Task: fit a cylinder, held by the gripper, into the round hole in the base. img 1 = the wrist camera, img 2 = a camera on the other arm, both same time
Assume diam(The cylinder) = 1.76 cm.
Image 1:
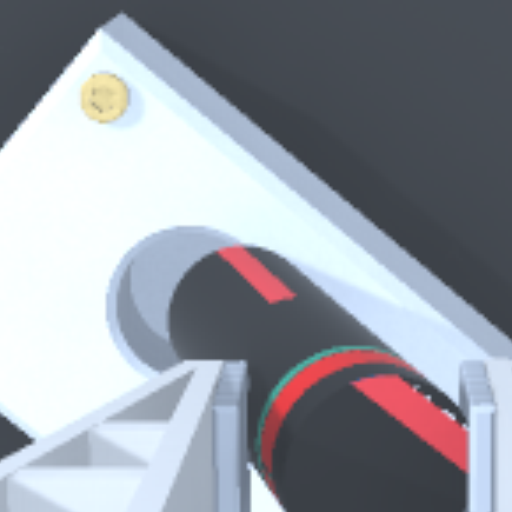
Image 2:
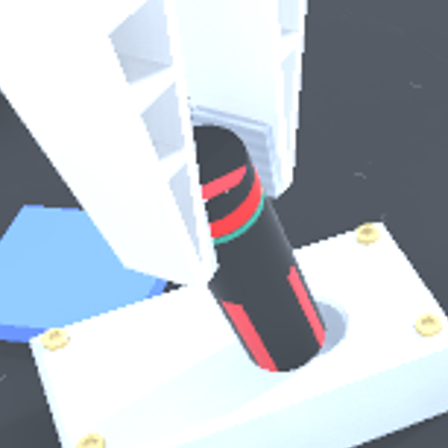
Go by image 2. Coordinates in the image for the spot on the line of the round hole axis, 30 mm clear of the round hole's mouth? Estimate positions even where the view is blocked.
(280, 215)
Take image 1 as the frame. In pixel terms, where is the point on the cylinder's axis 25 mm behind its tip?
(292, 374)
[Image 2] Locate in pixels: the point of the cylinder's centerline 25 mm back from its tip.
(250, 270)
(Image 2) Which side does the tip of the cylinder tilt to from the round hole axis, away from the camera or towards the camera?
away
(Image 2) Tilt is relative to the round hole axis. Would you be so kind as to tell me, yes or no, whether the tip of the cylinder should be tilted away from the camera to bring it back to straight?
No
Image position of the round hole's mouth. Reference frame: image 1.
(191, 310)
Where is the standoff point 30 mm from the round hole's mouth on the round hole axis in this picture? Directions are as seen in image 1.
(164, 387)
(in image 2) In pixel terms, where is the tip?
(285, 335)
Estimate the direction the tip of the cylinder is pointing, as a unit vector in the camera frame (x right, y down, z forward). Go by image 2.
[0.16, 0.44, 0.88]
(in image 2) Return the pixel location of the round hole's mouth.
(301, 326)
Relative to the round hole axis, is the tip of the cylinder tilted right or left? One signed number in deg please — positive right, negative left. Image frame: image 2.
8.6
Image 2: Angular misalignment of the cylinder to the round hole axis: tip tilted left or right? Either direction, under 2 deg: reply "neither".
right
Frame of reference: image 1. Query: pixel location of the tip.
(240, 317)
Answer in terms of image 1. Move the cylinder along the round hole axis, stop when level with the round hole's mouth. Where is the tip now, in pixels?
(242, 312)
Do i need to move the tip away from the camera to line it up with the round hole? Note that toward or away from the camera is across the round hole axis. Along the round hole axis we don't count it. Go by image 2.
yes
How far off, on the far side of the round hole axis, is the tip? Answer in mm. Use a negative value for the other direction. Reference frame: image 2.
-4.7
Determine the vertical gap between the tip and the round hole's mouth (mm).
2.6
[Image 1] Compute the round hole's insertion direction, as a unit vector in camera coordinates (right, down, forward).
[0.02, -0.25, 0.97]
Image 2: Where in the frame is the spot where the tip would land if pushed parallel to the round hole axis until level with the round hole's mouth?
(286, 344)
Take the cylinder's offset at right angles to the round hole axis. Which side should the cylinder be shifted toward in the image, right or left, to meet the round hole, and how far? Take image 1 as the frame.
Left, 5.9 mm
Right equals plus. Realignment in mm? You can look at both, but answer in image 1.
-5.9 mm
